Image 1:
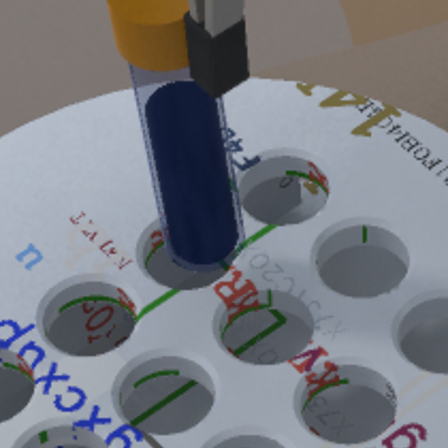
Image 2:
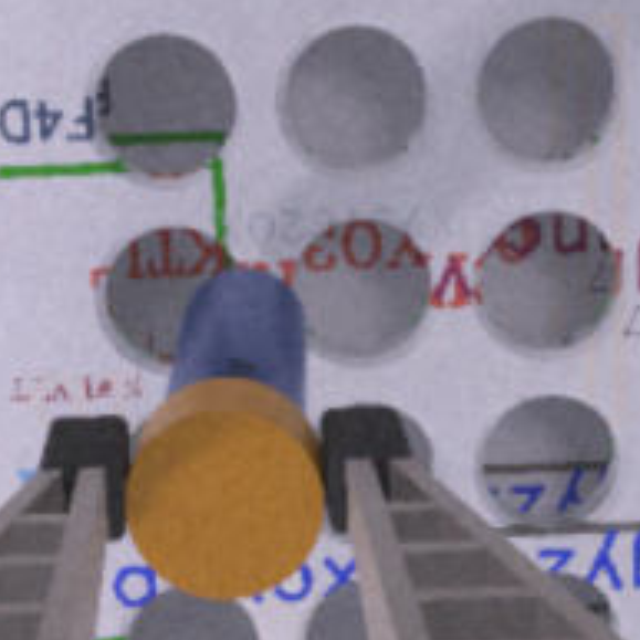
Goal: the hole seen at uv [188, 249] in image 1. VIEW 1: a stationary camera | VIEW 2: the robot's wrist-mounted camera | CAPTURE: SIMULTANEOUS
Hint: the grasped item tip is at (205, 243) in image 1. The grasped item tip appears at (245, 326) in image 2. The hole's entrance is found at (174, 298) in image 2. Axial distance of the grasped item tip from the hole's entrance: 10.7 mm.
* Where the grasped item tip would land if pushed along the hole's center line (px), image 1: (209, 281)
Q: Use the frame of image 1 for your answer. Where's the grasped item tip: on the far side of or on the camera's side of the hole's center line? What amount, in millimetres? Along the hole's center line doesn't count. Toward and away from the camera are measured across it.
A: Camera's side, 8 mm
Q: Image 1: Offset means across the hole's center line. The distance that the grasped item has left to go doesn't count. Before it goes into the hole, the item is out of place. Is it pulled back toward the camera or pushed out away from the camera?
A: Pulled back
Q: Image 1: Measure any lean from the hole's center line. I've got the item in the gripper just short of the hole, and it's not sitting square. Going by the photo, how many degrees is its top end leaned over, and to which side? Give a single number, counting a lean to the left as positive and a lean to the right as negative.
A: 2°
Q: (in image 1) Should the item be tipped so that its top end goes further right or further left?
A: right
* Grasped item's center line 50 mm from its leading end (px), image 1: (170, 49)
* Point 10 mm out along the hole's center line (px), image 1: (183, 214)
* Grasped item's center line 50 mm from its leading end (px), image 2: (230, 455)
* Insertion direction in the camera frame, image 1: [0.05, 0.66, 0.75]
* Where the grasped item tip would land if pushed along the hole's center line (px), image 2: (245, 308)
